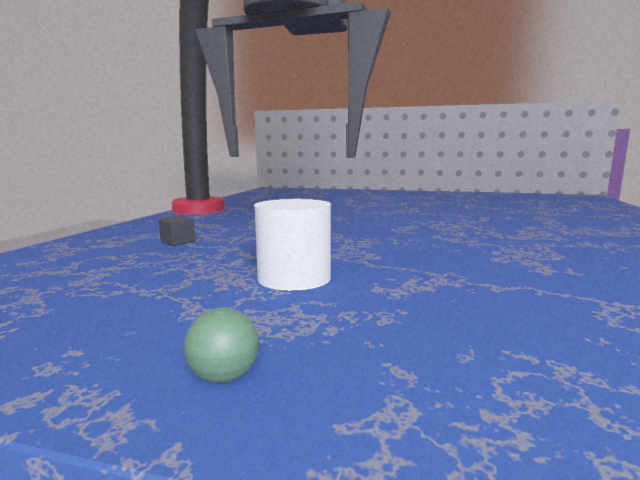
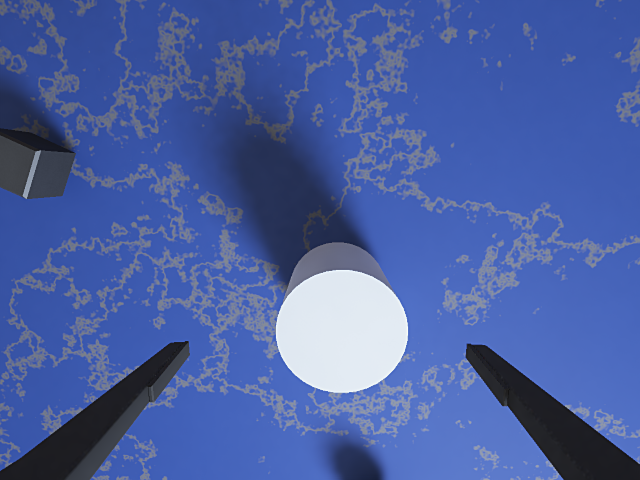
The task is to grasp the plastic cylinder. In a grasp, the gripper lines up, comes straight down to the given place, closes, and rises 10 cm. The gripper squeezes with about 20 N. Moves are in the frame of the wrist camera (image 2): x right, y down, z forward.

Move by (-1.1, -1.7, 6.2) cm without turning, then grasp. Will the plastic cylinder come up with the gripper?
No

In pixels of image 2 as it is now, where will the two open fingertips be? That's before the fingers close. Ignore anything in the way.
(213, 281) and (397, 282)

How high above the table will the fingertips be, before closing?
3.9 cm

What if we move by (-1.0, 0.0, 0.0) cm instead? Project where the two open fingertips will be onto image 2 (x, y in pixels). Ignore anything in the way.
(163, 347) and (438, 350)

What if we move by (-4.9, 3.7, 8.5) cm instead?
(163, 363) and (326, 365)

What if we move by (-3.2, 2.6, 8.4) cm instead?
(190, 347) and (354, 349)

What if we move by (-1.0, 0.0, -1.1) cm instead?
(147, 358) and (450, 361)

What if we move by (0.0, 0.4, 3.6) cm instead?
(217, 331) and (432, 333)

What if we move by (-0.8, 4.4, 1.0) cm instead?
(178, 451) and (433, 455)

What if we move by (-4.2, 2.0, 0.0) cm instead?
(75, 401) and (349, 404)
